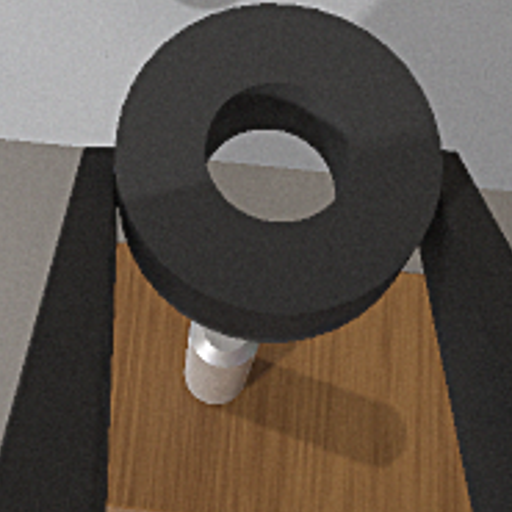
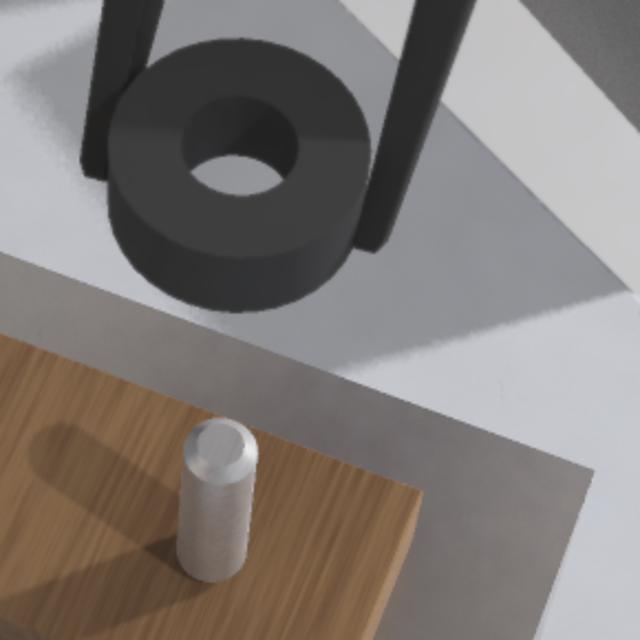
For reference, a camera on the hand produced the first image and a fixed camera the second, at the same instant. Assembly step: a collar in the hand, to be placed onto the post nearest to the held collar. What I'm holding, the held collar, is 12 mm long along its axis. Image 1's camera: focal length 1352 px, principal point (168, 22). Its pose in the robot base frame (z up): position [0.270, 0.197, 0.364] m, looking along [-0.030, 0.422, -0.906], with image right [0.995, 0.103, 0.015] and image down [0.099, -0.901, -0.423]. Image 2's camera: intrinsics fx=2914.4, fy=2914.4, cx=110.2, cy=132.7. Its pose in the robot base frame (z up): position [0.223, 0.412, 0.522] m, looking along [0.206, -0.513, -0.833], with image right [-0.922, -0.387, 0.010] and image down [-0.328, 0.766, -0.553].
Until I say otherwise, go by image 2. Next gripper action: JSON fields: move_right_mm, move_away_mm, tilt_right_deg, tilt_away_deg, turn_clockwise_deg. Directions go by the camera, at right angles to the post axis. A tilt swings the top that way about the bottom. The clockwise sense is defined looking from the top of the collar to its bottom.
{"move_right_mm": 0.9, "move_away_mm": 0.1, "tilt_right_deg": 0, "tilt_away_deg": 0, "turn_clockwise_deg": 0}
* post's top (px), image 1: (226, 328)
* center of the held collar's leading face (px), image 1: (267, 192)
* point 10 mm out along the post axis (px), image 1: (230, 312)
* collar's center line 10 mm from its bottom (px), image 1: (276, 159)
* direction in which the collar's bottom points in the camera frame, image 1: [-0.01, 0.42, 0.91]
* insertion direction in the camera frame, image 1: [-0.01, 0.42, 0.91]
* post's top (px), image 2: (220, 444)
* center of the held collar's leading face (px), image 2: (234, 203)
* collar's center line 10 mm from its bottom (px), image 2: (238, 156)
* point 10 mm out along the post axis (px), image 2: (224, 409)
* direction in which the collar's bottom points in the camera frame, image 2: [-0.01, 0.55, 0.83]
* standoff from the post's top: 60.3 mm
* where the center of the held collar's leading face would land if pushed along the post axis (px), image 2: (214, 444)
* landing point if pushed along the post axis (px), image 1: (232, 326)
